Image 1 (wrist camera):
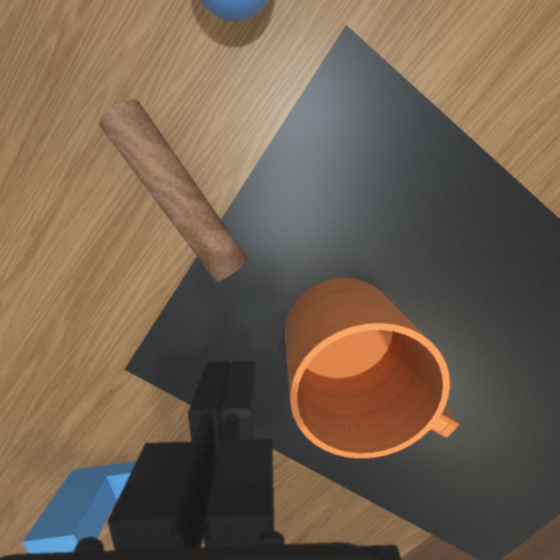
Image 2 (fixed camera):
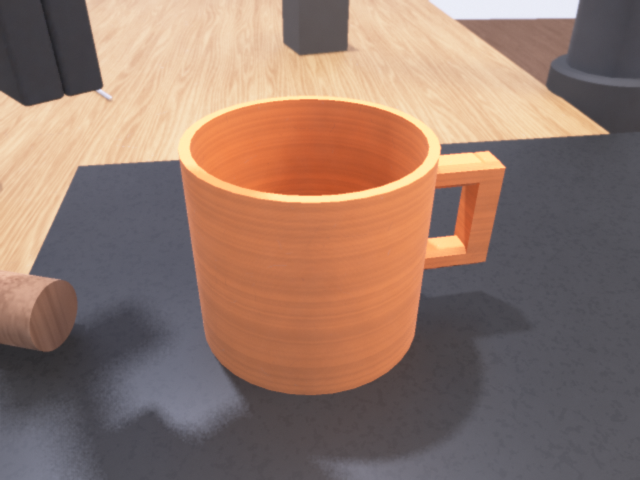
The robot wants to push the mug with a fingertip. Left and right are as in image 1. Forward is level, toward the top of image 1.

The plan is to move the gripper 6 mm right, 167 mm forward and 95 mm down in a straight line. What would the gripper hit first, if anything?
The ball
